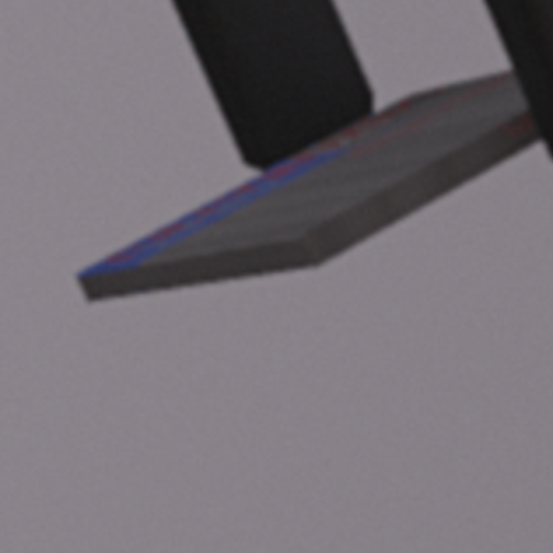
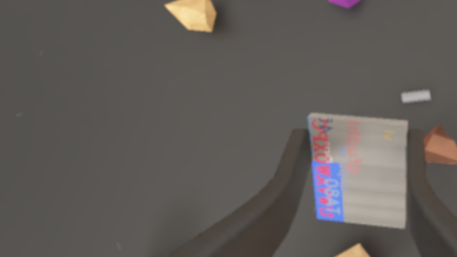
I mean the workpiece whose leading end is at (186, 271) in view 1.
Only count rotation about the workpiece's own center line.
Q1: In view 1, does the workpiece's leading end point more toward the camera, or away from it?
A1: Toward

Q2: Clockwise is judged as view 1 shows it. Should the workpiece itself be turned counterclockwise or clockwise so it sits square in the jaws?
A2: Clockwise

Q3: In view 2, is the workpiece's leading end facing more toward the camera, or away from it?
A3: Away

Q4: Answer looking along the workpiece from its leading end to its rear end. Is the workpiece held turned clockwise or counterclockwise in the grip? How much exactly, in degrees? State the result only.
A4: Counterclockwise, 8°
